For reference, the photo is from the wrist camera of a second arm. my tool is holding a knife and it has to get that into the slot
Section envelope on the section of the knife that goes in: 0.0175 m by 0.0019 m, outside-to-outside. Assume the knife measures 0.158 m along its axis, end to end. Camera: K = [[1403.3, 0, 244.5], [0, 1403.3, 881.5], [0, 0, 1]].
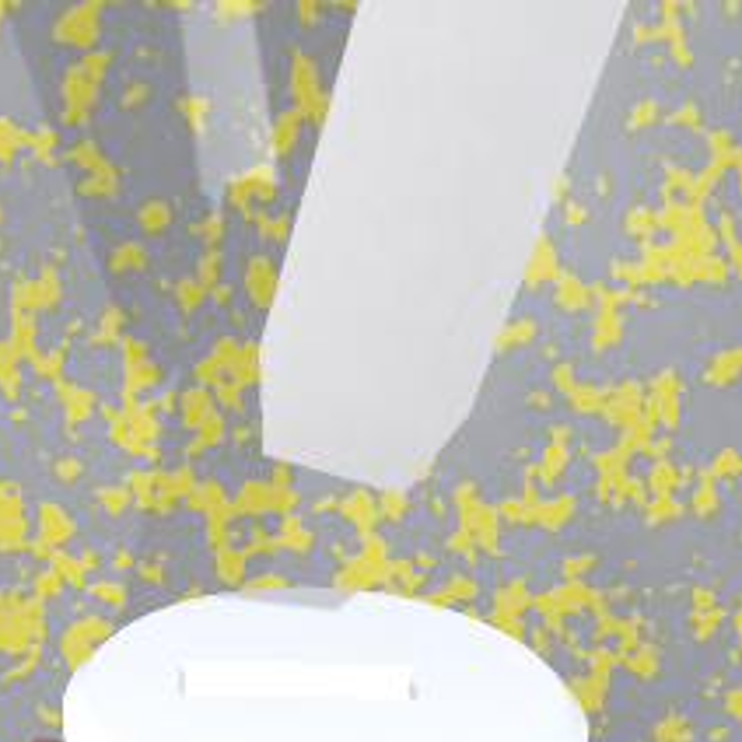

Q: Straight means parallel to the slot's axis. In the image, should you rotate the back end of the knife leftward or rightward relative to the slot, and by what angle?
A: Leftward, 14°
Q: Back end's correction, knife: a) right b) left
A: b
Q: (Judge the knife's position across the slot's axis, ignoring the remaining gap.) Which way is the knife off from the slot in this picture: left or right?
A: right
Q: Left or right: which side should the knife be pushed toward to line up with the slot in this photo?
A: left
